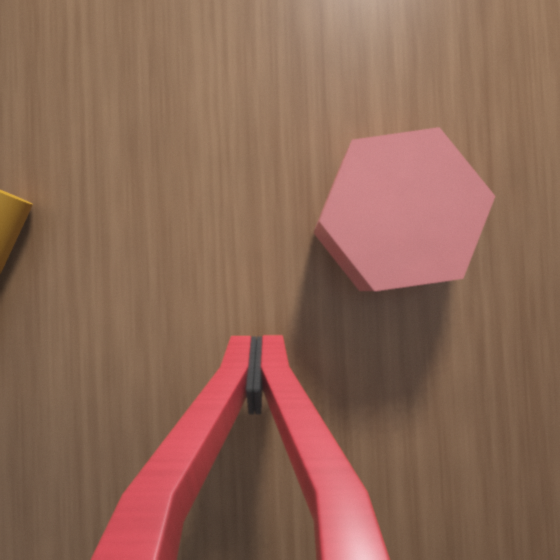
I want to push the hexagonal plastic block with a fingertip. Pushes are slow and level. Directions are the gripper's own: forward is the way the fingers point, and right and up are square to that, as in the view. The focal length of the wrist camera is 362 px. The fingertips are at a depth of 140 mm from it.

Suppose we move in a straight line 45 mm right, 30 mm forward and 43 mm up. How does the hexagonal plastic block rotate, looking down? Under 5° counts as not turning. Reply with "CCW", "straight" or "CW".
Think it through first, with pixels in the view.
The push goes from (257, 348) to (371, 211).
In the view, it goes mostly up.
The center of mass is at (396, 216).
The push's line passes left of the center of mass.
Pushing up, left of the center of mass, turns it clockwise.
Answer: CW
